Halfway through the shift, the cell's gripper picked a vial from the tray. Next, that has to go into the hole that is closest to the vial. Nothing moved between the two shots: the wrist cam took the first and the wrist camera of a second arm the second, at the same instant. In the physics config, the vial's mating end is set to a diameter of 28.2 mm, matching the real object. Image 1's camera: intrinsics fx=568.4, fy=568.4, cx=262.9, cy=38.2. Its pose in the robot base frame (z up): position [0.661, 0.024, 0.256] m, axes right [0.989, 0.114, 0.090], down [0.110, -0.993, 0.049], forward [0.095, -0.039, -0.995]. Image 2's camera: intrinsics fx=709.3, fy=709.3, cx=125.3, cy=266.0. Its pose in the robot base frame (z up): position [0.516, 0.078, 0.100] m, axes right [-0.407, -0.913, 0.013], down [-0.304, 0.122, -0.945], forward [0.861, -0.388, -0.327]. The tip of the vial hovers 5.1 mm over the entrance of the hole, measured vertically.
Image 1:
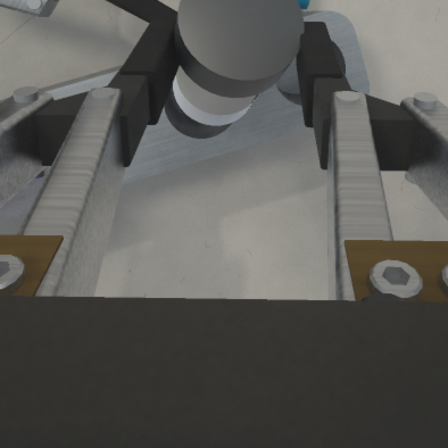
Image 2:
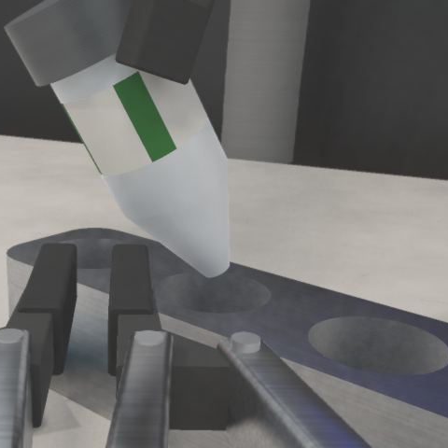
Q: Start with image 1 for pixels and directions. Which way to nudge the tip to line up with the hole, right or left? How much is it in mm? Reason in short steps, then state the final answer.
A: Tip at [204, 108], hole at [201, 101]
Gap along the axis ≈ 5.1 mm
Pushed straight in, it lands at [205, 106]
Its miss has a component of 3.2 px right
Scale that way ≈ 2.59 px/mm
Offset = 3.2 / 2.59 = 1.2 mm
Final answer: 1.2 mm left
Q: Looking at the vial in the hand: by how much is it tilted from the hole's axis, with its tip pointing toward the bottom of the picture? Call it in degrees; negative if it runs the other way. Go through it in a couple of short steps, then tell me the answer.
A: Tip at [204, 108]
50 mm back along its center line: [226, 57]
If it were straight, that would be at [202, 137]
The difference has a component of 77.1 px toward the top of the picture
At about 3.35 px/mm, that's 77.1 / 3.35 = 23.0 mm
Its back end leans asin(23.0 / 50) = 27° that way, so its tip points toward the bottom of the picture
Final answer: +27
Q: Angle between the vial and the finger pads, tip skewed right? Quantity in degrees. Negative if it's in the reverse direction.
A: -12
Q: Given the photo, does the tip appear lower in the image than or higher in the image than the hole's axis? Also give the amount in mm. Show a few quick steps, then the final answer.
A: Tip at [204, 108], hole at [201, 101]
Gap along the axis ≈ 5.1 mm
Pushed straight in, it lands at [205, 106]
Its miss has a component of 4.8 px toward the bottom of the picture
Scale that way ≈ 2.56 px/mm
Offset = 4.8 / 2.56 = 1.9 mm
Final answer: 1.9 mm lower
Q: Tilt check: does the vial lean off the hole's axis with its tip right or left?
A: Left
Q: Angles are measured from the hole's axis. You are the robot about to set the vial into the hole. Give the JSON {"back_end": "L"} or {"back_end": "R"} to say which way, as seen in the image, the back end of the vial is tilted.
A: {"back_end": "R"}
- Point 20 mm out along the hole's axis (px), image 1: [200, 110]
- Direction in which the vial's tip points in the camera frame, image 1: [-0.22, 0.42, 0.88]
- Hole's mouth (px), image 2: [212, 290]
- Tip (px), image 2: [216, 269]
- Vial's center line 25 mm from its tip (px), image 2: [174, 186]
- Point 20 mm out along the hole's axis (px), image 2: [217, 214]
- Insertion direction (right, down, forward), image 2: [-0.01, 0.94, 0.33]
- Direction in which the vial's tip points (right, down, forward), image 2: [0.46, 0.80, 0.39]
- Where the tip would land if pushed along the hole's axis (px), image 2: [215, 287]
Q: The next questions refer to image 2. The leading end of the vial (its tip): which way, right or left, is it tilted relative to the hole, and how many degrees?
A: Right, 27°
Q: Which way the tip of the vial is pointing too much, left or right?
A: It points too much to the right.
